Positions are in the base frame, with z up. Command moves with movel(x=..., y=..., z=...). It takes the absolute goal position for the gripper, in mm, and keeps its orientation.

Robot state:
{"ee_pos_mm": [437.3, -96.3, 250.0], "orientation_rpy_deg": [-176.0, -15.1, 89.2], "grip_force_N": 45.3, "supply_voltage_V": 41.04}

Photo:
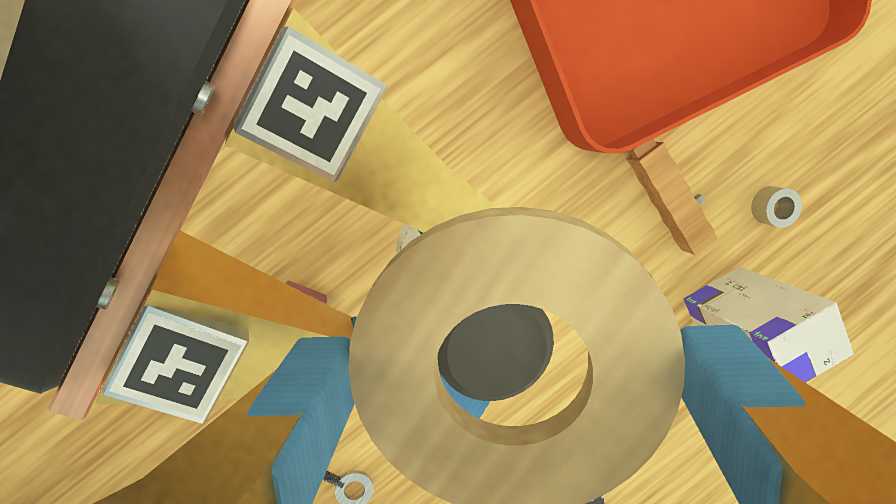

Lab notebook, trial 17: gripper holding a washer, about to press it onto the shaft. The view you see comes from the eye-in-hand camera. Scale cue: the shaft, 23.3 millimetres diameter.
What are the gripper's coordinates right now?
[437.3, -96.3, 250.0]

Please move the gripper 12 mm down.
movel(x=437.3, y=-96.3, z=238.0)
